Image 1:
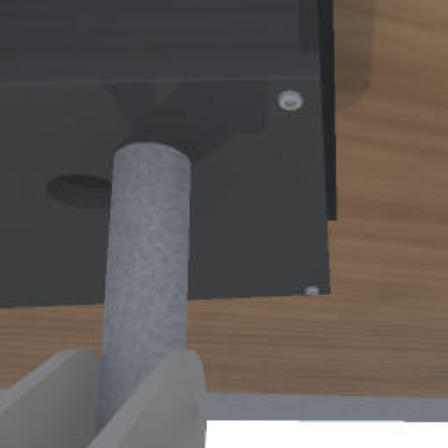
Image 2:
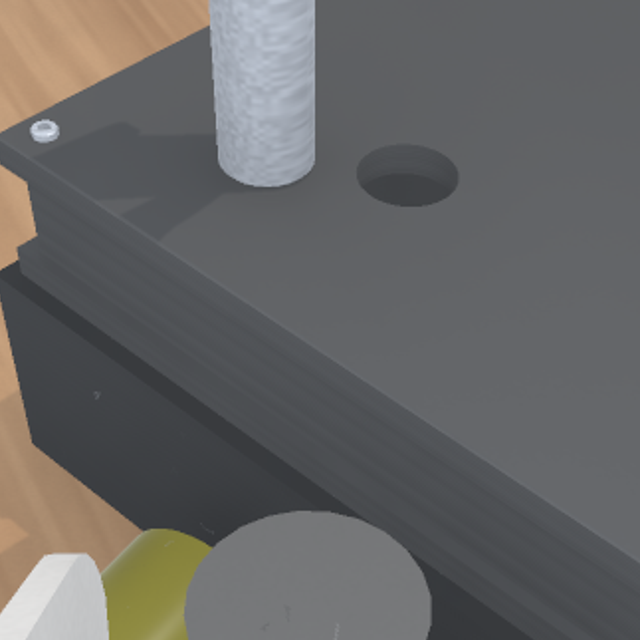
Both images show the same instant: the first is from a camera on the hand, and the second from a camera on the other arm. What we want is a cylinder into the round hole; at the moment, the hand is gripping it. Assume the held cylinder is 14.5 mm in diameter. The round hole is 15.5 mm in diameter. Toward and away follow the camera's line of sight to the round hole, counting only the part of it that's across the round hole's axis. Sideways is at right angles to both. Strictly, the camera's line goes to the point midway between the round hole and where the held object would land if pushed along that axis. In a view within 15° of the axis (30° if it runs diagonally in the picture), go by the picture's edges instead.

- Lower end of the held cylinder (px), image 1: [153, 160]
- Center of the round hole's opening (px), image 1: [85, 192]
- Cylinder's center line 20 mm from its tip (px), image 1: [148, 252]
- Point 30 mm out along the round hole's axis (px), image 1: [75, 326]
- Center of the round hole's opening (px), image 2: [407, 174]
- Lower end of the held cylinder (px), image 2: [266, 160]
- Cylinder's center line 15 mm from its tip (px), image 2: [264, 72]
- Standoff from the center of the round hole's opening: 0.0001 m
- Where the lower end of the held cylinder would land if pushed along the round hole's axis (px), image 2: [266, 161]
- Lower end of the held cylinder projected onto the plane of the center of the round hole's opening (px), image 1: [153, 159]
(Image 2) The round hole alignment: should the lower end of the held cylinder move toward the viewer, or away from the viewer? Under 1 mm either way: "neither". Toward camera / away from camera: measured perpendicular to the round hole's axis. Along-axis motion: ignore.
Toward
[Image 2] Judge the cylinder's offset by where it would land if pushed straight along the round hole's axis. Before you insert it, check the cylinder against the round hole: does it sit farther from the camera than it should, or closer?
Farther
